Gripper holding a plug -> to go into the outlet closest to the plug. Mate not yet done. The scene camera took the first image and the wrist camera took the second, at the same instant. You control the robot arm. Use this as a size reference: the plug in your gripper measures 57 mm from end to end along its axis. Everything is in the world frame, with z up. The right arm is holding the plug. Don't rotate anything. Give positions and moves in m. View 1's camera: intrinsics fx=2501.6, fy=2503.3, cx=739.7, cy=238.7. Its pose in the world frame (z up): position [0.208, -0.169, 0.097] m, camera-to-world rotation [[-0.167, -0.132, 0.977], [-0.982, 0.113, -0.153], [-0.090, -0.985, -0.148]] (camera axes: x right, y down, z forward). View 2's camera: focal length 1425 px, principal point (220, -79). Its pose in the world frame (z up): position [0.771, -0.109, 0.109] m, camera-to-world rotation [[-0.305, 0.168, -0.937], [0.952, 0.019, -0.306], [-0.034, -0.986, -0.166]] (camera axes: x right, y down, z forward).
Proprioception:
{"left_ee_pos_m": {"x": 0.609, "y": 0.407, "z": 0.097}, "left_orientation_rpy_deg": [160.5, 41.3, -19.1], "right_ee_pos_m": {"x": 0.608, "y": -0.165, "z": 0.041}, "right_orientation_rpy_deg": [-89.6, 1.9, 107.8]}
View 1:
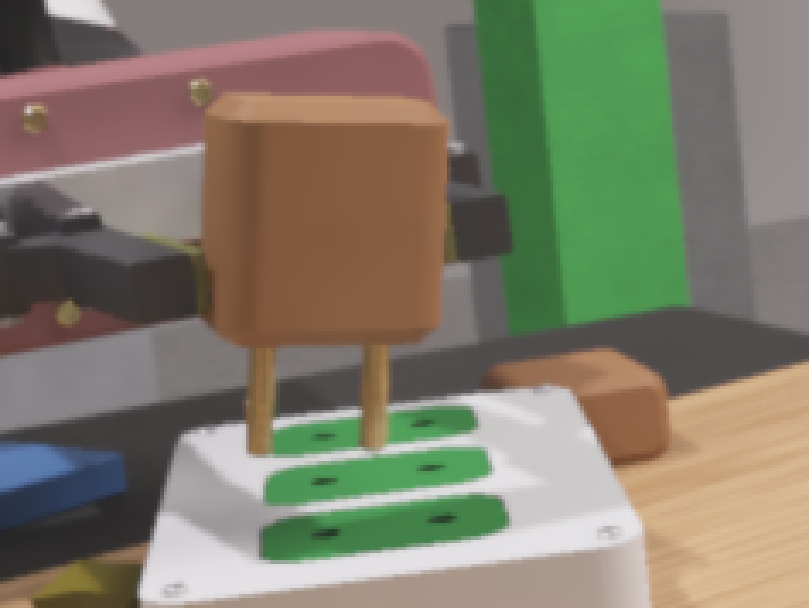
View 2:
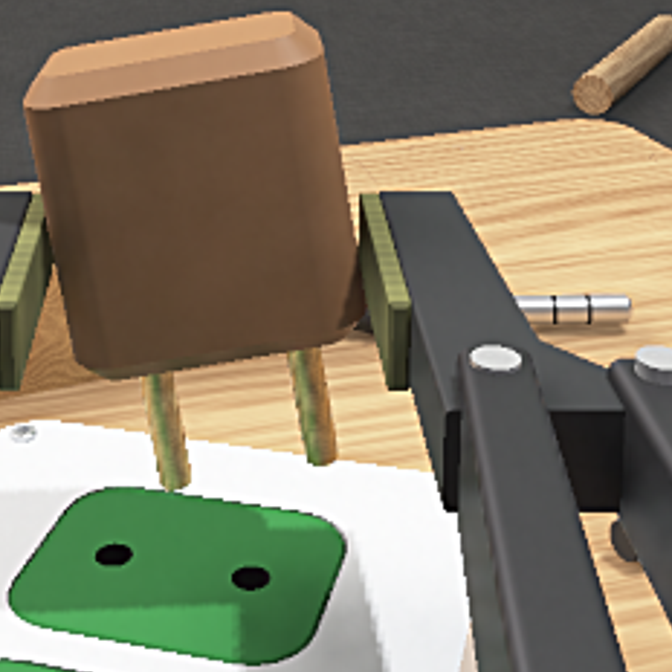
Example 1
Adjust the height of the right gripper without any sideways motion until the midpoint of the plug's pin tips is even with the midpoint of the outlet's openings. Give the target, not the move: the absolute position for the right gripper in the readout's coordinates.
{"x": 0.608, "y": -0.165, "z": 0.027}
